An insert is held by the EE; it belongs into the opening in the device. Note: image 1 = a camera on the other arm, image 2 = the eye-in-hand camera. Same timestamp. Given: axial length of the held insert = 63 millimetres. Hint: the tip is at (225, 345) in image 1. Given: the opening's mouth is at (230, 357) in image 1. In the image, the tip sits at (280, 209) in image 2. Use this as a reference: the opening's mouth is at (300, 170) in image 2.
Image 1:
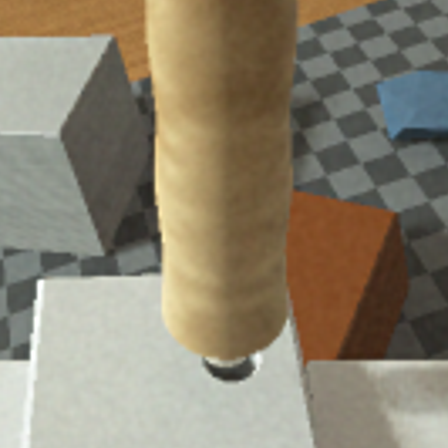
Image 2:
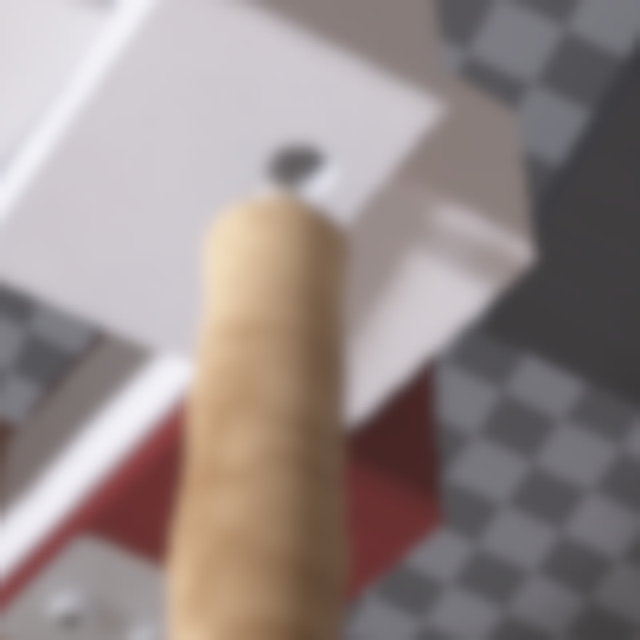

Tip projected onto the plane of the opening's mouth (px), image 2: (280, 180)
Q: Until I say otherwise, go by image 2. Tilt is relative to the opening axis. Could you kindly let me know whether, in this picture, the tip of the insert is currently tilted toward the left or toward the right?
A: The tip is tilted toward the right.
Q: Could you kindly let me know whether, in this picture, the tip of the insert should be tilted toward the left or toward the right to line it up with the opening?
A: The tip should be tilted toward the left.
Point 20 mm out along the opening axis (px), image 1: (238, 169)
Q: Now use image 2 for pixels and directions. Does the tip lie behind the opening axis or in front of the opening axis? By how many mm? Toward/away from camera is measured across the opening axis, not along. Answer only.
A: Behind, 0.9 mm
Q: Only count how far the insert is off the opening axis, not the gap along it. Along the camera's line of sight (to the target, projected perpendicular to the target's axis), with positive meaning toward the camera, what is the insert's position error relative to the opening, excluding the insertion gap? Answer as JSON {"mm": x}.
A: {"mm": -0.9}
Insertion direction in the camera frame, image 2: [0.00, -0.53, 0.85]
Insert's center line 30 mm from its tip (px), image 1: (221, 34)
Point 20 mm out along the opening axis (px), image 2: (305, 371)
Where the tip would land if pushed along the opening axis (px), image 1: (224, 373)
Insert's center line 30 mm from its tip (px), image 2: (260, 554)
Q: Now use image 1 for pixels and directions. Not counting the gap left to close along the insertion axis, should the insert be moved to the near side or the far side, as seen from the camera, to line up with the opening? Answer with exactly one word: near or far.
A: far
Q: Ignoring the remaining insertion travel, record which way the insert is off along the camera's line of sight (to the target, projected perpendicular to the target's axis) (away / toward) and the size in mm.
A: Toward, 1.6 mm
